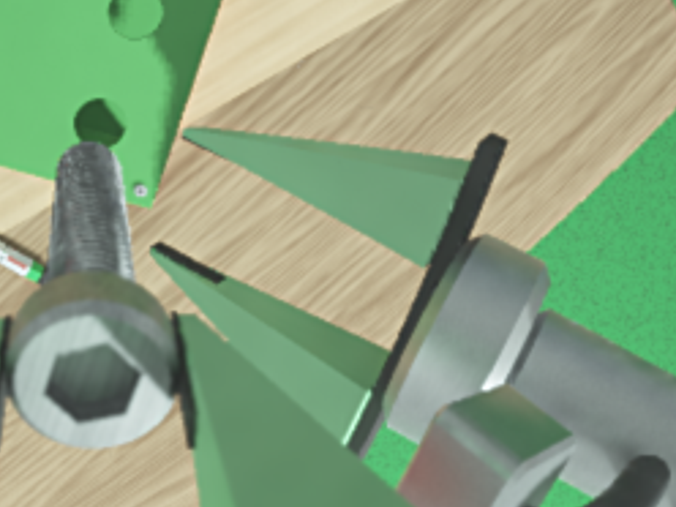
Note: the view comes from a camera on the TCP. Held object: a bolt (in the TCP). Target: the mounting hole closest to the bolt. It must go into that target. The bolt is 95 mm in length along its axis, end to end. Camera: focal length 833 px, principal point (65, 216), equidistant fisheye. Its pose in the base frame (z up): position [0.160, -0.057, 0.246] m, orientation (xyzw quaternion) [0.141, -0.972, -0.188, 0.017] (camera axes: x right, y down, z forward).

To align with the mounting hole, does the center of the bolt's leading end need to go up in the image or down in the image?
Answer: down
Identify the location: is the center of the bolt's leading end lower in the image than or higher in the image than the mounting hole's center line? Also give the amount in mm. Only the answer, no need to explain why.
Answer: higher, 6.0 mm
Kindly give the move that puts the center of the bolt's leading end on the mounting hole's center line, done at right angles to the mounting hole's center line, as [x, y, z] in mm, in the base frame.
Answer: [-5.8, 4.6, 0.0]
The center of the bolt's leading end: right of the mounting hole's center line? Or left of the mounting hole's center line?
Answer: left
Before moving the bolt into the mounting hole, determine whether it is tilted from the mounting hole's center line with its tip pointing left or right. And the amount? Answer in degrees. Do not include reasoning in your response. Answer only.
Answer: 0 degrees
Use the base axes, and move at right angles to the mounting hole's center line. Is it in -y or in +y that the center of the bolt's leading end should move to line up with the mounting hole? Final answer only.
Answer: +y
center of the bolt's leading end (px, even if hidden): (88, 170)
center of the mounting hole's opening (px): (100, 124)
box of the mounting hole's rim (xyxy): [73, 98, 126, 149]
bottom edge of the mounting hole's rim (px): (99, 149)
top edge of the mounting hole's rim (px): (100, 98)
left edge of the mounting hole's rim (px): (73, 123)
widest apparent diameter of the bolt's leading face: 59 px
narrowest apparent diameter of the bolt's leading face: 56 px
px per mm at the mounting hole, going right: 3.1
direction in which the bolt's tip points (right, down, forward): [0.02, -0.36, 0.93]
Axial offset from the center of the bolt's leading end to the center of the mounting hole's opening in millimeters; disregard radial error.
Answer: Hard to tell at this size: about 58 to 85 mm. A closer look would help.
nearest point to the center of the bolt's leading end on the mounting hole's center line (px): (105, 194)
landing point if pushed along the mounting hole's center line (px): (86, 105)
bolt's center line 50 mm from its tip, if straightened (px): (89, 256)
